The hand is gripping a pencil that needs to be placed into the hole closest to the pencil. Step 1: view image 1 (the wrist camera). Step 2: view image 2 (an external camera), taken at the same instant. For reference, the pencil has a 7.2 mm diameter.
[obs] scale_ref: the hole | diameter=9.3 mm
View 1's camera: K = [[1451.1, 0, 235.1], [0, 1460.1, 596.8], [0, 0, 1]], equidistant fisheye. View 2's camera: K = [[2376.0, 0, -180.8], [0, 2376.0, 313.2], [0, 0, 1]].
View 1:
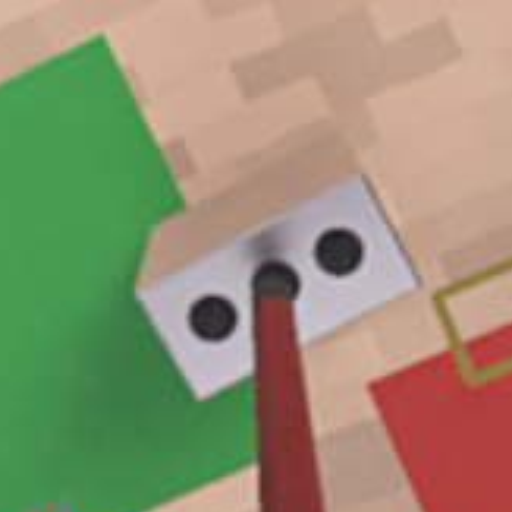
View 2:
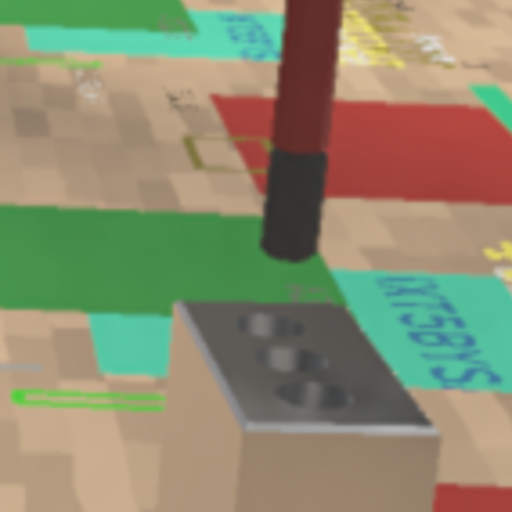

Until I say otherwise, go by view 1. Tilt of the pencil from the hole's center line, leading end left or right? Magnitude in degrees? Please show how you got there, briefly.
Leading end at [271, 295]
50 mm back along its center line: [279, 383]
If it were straight, that would be at [279, 383]
The difference has a component of 0.0 px right
At about 7.29 px/mm, that's 0.0 / 7.29 = 0.0 mm
Its back end leans asin(0.0 / 50) = 0° that way
So: 0°

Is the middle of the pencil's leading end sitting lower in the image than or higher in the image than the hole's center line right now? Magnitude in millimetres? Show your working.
Leading end at [271, 295], hole at [275, 285]
Gap along the axis ≈ 13.7 mm
Pushed straight in, it lands at [269, 277]
Its miss has a component of 7.9 px toward the top of the picture
Scale that way ≈ 5.44 px/mm
Offset = 7.9 / 5.44 = 1.5 mm
So: Higher, 1.5 mm

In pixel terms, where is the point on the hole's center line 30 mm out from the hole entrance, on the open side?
[280, 329]

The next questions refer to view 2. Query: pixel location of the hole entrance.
[291, 359]

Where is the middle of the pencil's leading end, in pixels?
[288, 256]

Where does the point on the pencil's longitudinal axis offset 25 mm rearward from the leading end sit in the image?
[308, 58]

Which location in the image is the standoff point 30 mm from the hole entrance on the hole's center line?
[315, 128]

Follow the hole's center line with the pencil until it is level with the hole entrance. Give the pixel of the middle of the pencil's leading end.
[277, 359]
